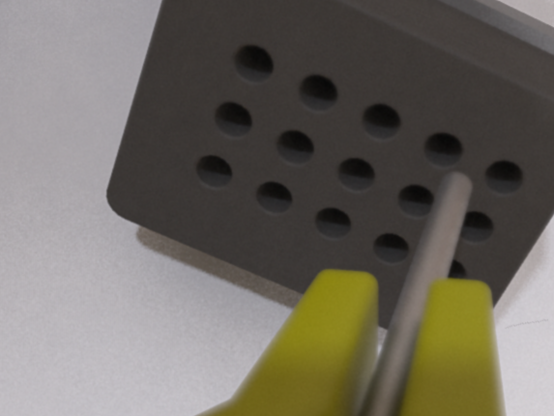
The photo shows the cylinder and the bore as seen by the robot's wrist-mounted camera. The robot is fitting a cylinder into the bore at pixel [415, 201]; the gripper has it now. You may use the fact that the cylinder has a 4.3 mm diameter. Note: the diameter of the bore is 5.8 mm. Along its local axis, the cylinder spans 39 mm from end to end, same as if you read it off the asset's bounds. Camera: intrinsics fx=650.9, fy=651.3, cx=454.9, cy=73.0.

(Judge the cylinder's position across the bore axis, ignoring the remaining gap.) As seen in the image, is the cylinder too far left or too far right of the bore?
Too far right

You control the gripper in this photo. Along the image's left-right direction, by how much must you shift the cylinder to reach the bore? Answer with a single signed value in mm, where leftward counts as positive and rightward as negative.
+5.3 mm

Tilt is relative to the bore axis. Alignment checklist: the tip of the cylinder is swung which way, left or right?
right

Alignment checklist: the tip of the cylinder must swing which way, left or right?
left

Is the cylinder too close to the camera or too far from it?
Too close

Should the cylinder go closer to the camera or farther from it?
Farther

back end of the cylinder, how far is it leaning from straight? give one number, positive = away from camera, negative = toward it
+7.2°
